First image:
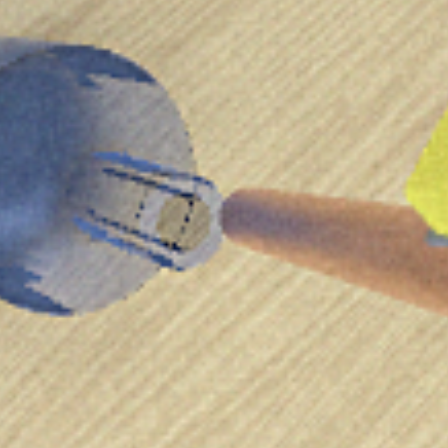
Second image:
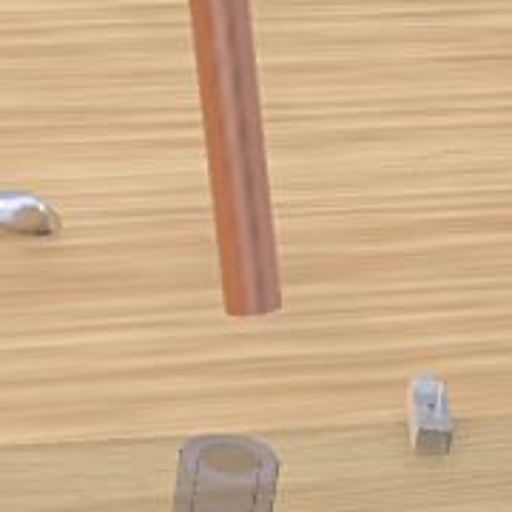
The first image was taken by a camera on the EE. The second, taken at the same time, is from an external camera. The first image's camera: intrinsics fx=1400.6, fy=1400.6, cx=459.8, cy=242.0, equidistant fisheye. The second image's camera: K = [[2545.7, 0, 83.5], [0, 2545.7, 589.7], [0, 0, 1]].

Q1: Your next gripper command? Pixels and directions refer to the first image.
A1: Tilt the held object's back end 18.3° away from the viewer, pivoting on its tip. Shift the held object 4 mm toward the bottom of the picture and 2 mm away from the viewer. Then guide it straight in.
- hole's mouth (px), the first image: x=184, y=222
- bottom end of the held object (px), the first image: x=249, y=217
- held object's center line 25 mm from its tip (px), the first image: x=290, y=226
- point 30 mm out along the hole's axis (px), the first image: x=282, y=257
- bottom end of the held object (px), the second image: x=253, y=308
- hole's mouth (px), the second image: x=229, y=458
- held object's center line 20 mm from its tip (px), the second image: x=237, y=169
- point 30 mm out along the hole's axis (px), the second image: x=255, y=272
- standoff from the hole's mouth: 22 mm
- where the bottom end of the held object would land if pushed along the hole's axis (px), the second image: x=234, y=444
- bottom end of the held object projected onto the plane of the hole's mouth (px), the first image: x=179, y=194
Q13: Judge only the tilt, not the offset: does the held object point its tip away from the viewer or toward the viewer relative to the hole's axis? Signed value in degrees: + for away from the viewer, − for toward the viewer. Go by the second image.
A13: -11.8
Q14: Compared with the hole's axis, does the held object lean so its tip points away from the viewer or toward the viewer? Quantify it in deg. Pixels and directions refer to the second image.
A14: toward, 11.8°
